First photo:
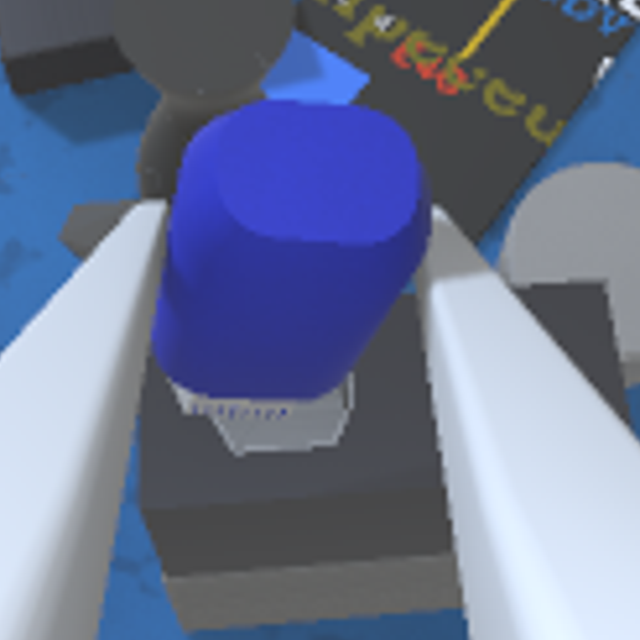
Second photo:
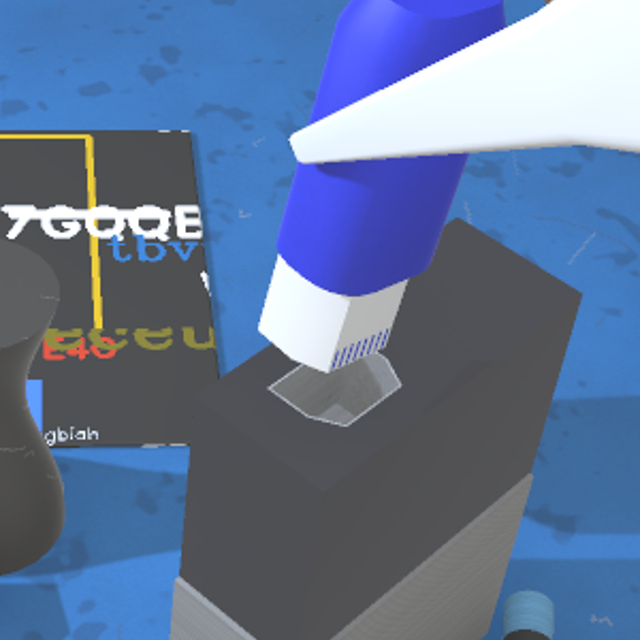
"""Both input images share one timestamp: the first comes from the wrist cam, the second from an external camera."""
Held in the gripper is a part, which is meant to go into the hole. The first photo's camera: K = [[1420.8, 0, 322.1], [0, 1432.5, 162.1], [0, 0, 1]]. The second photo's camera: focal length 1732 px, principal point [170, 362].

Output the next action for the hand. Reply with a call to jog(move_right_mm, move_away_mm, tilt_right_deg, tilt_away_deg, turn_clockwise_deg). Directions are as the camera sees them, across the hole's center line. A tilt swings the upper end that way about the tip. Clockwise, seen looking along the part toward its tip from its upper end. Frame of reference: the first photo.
jog(5.0, -0.1, -9, 2, -5)
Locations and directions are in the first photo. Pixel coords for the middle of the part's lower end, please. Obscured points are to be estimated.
[237, 367]
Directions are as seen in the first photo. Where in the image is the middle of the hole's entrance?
[280, 398]
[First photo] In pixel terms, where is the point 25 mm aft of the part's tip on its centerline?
[267, 295]
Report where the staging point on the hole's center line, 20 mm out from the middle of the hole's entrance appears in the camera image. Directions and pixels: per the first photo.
[280, 343]
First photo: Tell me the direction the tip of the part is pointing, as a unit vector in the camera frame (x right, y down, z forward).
[-0.17, 0.42, 0.89]
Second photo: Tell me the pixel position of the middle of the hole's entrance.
[341, 382]
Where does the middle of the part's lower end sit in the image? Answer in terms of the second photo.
[327, 337]
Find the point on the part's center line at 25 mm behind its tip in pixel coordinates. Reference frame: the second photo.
[372, 193]
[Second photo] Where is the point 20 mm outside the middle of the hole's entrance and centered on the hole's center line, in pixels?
[357, 282]
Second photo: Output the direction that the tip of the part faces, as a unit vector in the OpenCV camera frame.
[-0.18, 0.75, 0.63]
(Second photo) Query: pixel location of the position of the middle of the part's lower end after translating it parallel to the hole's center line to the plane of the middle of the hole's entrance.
[317, 398]
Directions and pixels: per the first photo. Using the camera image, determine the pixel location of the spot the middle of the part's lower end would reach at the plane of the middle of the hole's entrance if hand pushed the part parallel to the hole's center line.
[240, 399]
